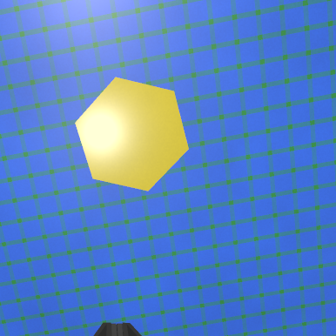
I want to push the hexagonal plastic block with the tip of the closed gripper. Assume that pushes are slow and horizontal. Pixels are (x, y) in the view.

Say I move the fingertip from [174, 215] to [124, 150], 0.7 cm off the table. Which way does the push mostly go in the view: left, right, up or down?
up

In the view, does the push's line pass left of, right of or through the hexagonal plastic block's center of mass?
Left of it

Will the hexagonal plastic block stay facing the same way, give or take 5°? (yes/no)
no
